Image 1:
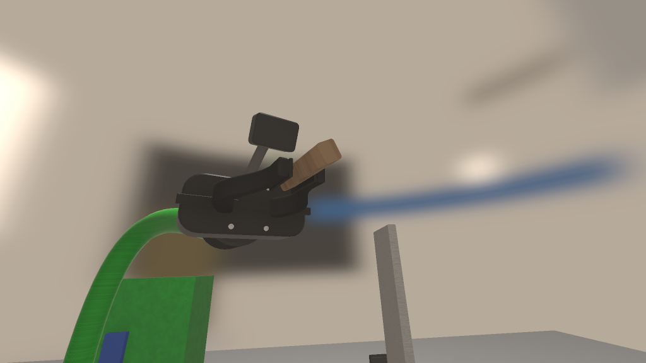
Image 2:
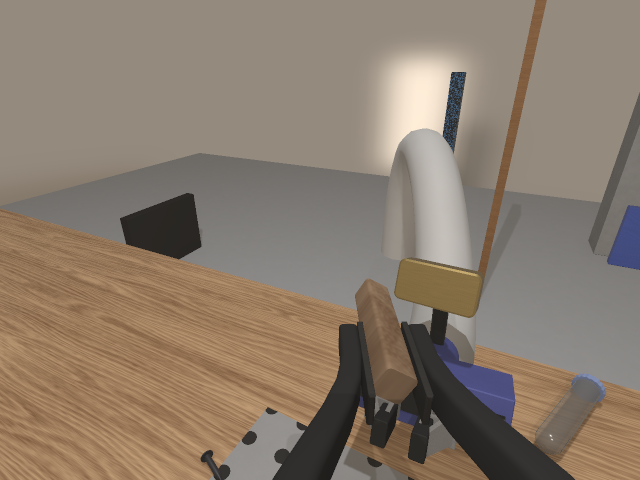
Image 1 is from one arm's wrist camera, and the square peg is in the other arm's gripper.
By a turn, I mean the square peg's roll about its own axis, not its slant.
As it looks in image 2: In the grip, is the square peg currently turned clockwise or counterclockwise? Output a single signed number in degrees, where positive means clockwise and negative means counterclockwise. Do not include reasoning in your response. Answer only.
+30
